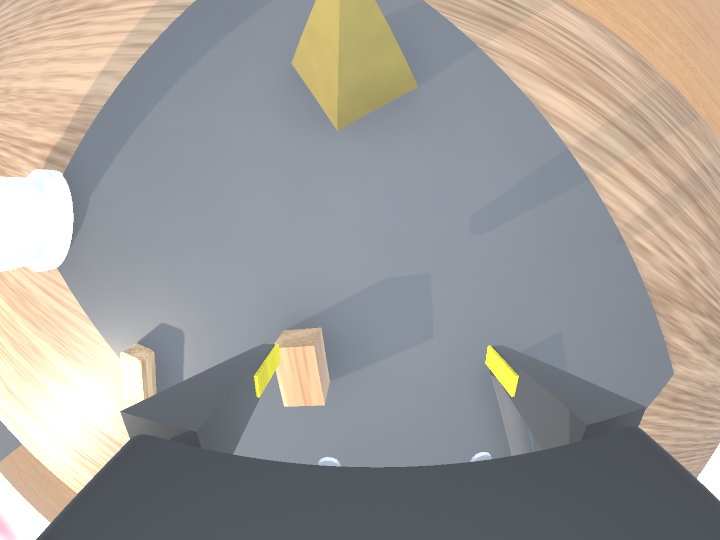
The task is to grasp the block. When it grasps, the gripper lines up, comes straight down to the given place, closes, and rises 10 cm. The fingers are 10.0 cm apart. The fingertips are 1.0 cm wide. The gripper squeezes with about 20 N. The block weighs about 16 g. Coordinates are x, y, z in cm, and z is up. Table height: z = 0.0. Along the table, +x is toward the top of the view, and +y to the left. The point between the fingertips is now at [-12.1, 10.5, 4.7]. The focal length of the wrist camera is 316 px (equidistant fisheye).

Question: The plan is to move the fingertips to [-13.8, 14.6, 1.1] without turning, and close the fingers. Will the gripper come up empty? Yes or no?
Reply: No

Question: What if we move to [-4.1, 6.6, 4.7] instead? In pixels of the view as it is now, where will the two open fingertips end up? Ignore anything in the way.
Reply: [360, 177] and [564, 192]

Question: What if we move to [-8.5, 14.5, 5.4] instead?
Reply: [190, 281] and [412, 286]

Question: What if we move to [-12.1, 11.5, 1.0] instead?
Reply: [279, 327] and [448, 329]

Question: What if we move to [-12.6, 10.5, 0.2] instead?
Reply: [299, 330] and [460, 331]

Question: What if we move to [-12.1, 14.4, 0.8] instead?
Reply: [235, 324] and [399, 329]

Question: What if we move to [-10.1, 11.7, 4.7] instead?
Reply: [252, 312] and [467, 316]

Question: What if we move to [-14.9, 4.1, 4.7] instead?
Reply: [410, 405] and [574, 388]

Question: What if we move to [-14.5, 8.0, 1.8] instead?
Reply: [337, 372] and [501, 368]
